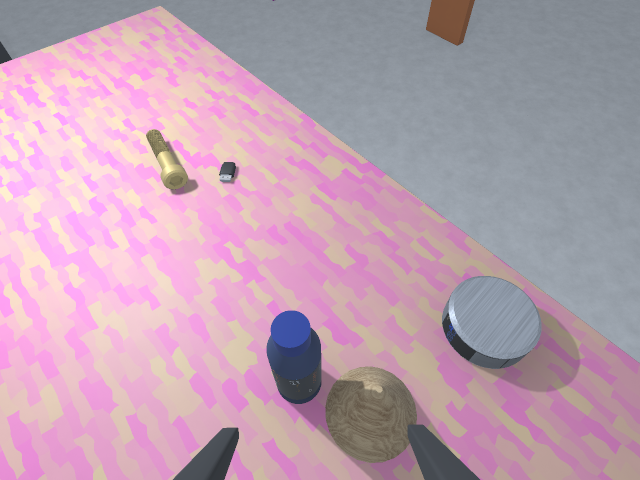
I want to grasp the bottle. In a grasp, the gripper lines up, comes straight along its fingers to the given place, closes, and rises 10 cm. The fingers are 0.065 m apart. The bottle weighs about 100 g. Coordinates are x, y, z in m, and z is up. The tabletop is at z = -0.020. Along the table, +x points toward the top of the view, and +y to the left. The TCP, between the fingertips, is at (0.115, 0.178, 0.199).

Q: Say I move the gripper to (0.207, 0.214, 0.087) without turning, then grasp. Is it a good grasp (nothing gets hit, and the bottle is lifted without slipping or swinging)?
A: Yes

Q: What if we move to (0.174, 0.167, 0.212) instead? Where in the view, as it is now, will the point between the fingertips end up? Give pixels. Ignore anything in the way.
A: (347, 280)

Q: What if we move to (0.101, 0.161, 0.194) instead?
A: (368, 475)

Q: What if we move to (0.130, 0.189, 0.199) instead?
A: (294, 391)
